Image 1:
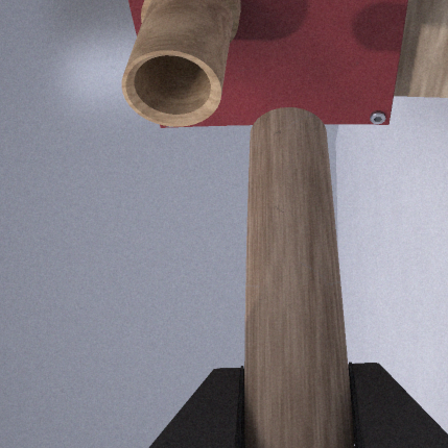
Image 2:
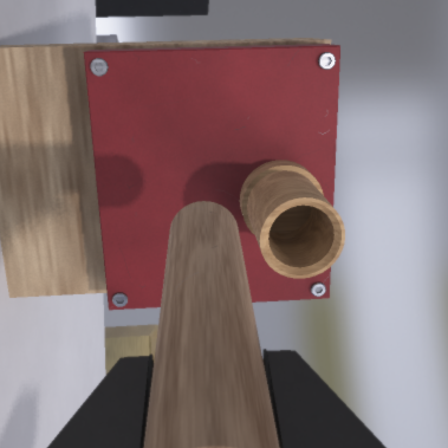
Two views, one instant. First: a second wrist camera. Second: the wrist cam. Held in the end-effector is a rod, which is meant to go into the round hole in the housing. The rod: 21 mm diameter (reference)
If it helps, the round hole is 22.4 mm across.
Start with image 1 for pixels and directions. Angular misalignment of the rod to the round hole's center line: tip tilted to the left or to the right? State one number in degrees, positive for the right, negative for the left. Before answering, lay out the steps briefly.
Tip at (288, 136)
50 mm back along its center line: (293, 297)
If it were straight, that would be at (286, 300)
The difference has a component of 5.5 px to the right
At about 4.54 px/mm, that's 5.5 / 4.54 = 1.2 mm
Its rear end leans asin(1.2 / 50) = 1° that way, so its tip points to the left
Answer: -1

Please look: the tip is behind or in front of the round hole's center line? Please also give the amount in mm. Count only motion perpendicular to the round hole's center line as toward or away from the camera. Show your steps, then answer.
Image 1: tip at (288, 136), round hole at (171, 90)
Image 2: tip at (204, 233), round hole at (302, 239)
Let g be the gap along the axis, d the offset away from image 1's camera, and s the offset to the right in image 1
s ≈ 33.9 mm
In image 1 it looks 4.7 mm out along the axis: 0.67 g + 0.73 d - 0.12 s = 4.7
In image 2 it looks -16.2 mm out along the axis: 0.41 g - 0.7 d - 0.59 s = -16.2
Solving: g = 11.6 mm, d = 1.4 mm
Answer: 1.4 mm behind

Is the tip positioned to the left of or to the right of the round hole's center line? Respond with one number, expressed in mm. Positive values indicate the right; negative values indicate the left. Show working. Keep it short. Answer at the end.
Tip at (288, 136), round hole at (171, 90)
Gap along the axis ≈ 11.5 mm
Pushed straight in, it lands at (288, 107)
Its miss has a component of 119.5 px to the right
Scale that way ≈ 3.52 px/mm
Offset = 119.5 / 3.52 = 33.9 mm
Answer: 33.9

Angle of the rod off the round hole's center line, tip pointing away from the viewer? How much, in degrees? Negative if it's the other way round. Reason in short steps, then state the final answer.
Tip at (288, 136)
50 mm back along its center line: (293, 297)
If it were straight, that would be at (286, 300)
The difference has a component of 3.9 px toward the viewer
At about 2.21 px/mm, that's 3.9 / 2.21 = 1.8 mm
Its rear end leans asin(1.8 / 50) = 2° that way, so its tip points away from the viewer
Answer: 2
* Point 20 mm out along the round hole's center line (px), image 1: (159, 141)
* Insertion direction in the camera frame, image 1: [-0.02, -0.83, 0.56]
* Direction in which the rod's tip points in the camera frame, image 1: [-0.05, -0.81, 0.58]
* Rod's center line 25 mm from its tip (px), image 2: (205, 269)
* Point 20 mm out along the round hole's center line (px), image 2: (316, 262)
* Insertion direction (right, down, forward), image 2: [-0.07, -0.32, 0.94]
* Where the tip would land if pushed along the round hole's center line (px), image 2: (202, 221)

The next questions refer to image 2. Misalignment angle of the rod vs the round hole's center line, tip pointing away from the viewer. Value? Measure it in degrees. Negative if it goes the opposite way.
-1

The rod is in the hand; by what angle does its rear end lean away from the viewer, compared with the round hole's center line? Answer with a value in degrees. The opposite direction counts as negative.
1

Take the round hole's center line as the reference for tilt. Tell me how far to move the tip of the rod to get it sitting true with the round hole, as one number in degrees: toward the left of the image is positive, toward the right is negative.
2°

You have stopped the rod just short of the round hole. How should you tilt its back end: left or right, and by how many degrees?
Right, 2°
